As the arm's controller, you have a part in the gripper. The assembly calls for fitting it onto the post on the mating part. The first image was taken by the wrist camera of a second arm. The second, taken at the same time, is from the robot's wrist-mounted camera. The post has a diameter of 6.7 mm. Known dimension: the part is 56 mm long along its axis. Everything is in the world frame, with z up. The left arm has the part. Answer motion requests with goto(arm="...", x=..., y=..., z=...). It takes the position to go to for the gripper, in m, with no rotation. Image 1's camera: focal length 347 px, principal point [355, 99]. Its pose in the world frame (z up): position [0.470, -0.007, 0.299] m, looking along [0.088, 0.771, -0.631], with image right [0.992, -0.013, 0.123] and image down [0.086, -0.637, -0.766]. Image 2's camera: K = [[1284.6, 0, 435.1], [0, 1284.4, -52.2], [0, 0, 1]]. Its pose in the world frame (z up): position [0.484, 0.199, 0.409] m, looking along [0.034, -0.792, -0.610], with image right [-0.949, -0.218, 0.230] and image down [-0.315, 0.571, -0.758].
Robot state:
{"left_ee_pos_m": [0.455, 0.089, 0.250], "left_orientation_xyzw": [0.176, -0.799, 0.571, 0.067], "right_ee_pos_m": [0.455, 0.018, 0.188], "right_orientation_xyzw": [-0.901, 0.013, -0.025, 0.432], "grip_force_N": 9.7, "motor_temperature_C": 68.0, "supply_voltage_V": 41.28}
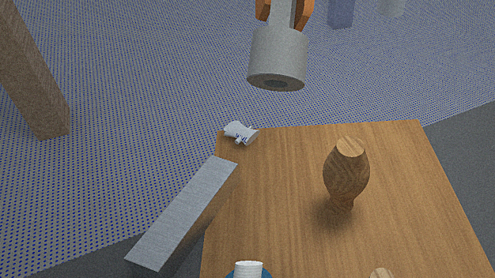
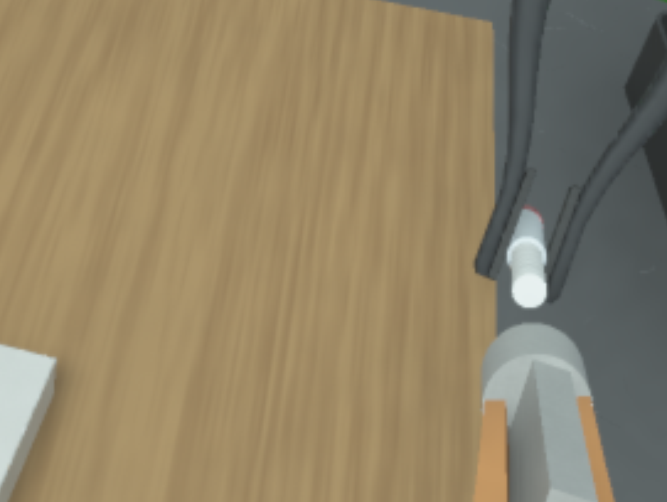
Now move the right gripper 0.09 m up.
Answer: goto(arm="right", x=0.455, y=0.018, z=0.278)
